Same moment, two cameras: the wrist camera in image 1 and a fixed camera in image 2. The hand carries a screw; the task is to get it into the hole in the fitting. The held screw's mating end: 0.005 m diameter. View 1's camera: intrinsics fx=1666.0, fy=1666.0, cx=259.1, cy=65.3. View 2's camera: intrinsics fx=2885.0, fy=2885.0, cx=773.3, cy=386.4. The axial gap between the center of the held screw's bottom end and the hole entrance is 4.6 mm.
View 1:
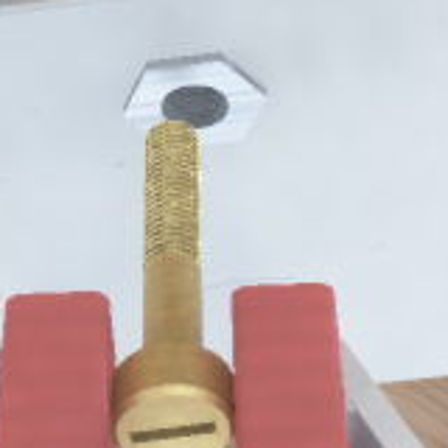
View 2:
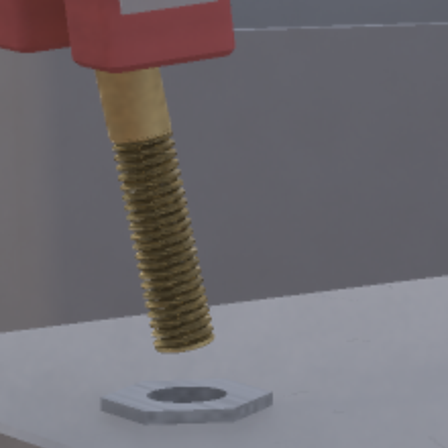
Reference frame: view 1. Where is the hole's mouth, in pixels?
[194, 107]
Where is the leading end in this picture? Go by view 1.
[172, 139]
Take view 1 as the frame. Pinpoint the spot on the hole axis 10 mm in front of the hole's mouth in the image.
[196, 192]
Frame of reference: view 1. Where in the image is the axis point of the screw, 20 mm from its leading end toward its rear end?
[172, 298]
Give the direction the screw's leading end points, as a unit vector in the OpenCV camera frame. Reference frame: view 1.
[-0.04, -0.61, 0.79]
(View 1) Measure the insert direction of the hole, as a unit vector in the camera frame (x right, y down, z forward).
[-0.04, -0.75, 0.66]
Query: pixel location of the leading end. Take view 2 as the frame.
[185, 344]
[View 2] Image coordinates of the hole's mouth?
[187, 394]
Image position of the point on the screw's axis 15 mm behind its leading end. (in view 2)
[146, 162]
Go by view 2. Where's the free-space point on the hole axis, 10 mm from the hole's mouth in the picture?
[183, 272]
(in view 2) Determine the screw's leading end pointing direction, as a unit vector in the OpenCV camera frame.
[0.14, 0.94, 0.30]
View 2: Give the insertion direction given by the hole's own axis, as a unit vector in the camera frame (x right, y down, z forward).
[-0.02, 0.98, 0.21]
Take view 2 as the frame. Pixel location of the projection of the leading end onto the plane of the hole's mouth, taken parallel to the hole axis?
[186, 400]
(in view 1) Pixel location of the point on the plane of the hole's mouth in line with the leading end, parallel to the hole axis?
[171, 101]
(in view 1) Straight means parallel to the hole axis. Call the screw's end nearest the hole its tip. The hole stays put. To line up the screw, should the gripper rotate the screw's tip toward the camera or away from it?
Rotate the tip 11° toward the camera.
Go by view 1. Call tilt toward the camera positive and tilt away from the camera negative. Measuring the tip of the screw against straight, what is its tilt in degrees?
-11°
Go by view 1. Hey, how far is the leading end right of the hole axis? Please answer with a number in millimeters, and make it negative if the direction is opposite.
-2.1
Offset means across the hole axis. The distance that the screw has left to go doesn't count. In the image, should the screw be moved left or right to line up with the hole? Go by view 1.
Right
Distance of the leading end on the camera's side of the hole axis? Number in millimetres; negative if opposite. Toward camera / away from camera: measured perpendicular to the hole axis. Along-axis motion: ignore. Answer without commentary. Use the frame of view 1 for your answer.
0.9
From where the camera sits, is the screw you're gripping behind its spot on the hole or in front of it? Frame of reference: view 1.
In front
